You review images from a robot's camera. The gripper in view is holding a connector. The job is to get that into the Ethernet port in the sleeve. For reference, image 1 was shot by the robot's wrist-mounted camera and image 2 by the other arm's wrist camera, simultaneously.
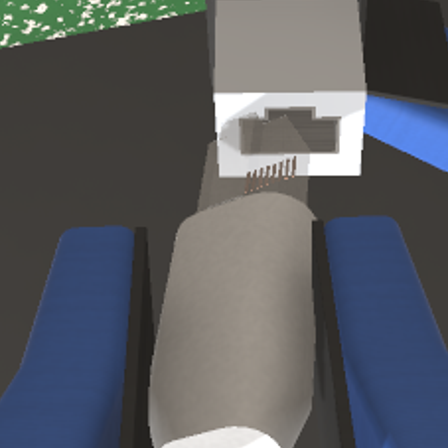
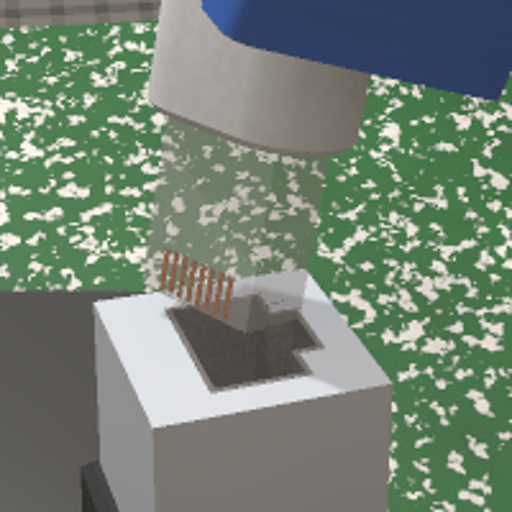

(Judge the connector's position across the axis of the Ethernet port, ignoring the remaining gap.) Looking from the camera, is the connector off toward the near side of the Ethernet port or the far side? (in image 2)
Far side
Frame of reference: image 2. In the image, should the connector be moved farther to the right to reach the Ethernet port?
Yes
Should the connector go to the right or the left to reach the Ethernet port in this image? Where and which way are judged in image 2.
The right
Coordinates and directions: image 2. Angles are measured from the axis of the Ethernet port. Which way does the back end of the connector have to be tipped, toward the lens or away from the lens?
Toward the lens
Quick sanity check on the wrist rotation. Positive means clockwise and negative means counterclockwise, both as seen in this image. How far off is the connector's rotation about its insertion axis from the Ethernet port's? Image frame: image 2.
-29°
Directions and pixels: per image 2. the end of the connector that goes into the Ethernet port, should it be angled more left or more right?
right
